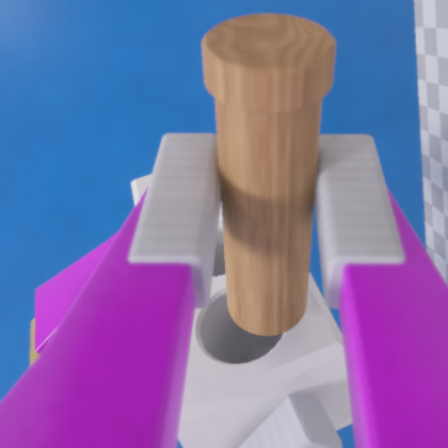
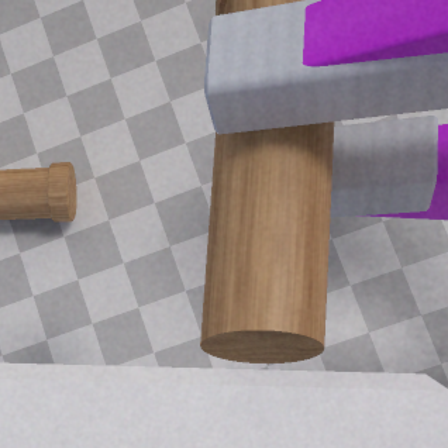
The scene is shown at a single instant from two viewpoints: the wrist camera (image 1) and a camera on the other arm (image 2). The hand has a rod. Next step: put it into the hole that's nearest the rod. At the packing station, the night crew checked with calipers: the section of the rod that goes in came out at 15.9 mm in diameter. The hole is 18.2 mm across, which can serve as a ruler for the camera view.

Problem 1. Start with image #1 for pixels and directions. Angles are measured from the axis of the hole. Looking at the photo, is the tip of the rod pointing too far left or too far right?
It's pointing too far left.
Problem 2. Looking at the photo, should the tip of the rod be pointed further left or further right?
It should be pointed further right.
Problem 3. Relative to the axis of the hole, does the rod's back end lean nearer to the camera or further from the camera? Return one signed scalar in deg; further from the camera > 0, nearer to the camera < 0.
-3
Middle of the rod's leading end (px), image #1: (267, 300)
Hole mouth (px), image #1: (242, 320)
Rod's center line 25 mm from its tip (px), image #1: (267, 209)
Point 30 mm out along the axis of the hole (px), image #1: (207, 215)
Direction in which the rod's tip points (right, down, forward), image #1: [-0.01, 0.82, 0.57]
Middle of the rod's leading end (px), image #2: (260, 348)
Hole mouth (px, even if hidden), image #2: (260, 379)
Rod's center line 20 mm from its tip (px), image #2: (269, 207)
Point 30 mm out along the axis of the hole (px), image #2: (268, 137)
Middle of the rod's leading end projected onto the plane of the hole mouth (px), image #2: (259, 381)
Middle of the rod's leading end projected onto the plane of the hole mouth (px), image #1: (271, 313)
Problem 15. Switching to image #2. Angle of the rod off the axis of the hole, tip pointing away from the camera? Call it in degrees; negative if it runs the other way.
-10
